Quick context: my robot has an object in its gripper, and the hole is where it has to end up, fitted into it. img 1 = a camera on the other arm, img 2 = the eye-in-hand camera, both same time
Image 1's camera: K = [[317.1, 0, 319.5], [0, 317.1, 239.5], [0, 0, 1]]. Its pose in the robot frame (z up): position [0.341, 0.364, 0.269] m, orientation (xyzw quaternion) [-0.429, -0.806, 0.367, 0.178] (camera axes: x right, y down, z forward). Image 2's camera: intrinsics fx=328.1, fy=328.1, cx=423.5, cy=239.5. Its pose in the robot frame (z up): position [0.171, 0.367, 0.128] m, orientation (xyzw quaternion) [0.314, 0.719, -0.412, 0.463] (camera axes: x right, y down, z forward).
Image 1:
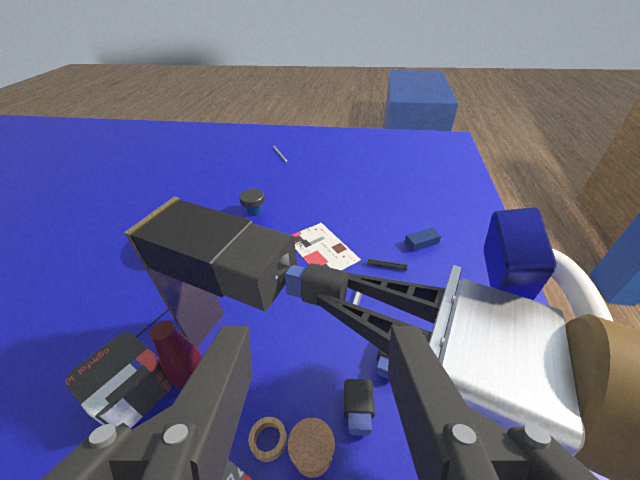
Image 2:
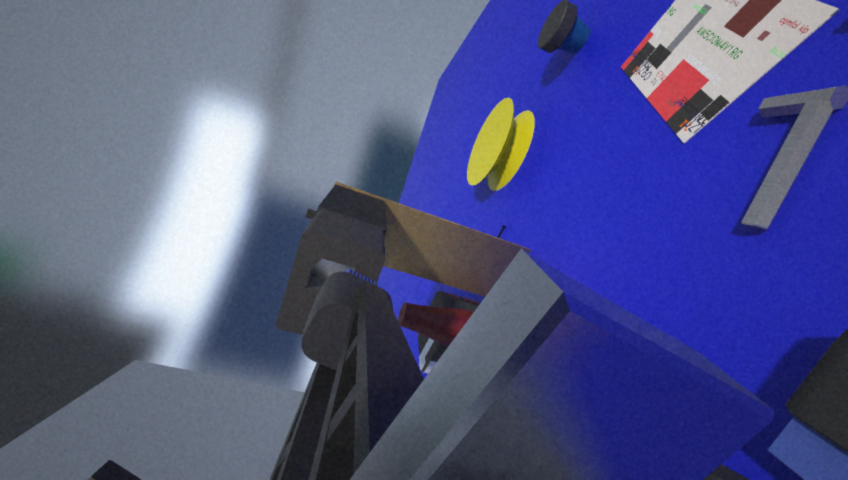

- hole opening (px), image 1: [283, 266]
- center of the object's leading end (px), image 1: [289, 277]
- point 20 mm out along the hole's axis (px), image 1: [312, 276]
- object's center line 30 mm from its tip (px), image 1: [334, 289]
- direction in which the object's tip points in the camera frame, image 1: [-0.94, -0.20, 0.28]
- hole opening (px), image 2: [333, 279]
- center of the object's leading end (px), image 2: [355, 290]
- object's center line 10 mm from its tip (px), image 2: [354, 301]
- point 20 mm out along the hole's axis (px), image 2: [325, 306]
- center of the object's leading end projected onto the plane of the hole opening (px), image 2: [356, 286]
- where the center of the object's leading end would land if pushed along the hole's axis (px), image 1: [285, 276]
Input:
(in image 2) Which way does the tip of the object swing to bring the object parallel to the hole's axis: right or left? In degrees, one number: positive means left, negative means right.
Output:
0
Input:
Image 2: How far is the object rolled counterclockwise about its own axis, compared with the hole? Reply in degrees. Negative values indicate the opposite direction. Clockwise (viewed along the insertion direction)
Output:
-10
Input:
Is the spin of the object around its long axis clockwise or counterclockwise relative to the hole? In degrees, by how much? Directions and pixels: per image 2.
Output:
clockwise, 10°
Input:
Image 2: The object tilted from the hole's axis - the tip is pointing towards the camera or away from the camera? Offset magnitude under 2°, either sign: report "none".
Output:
away
